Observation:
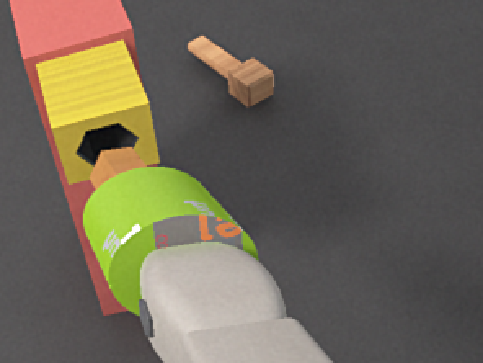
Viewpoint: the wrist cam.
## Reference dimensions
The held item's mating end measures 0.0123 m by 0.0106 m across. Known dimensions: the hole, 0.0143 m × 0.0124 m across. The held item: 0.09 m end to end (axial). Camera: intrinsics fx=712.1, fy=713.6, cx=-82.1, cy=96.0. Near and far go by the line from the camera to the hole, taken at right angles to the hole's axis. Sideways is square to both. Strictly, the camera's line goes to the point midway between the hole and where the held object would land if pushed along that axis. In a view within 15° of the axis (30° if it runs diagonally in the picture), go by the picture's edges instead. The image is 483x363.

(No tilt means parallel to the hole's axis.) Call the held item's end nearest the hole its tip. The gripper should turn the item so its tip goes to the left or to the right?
So the tip goes to the right.
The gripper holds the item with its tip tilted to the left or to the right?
The tip is tilted to the left.
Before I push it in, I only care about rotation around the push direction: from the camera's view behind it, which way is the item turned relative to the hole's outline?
Clockwise
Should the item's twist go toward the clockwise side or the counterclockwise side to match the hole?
counterclockwise
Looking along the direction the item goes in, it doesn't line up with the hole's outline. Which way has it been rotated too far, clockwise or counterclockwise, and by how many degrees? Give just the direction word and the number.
clockwise 9
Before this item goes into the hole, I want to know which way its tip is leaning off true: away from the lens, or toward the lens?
Away from the lens
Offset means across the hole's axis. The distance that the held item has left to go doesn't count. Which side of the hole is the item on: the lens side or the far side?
the lens side
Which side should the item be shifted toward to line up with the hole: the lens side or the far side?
the far side
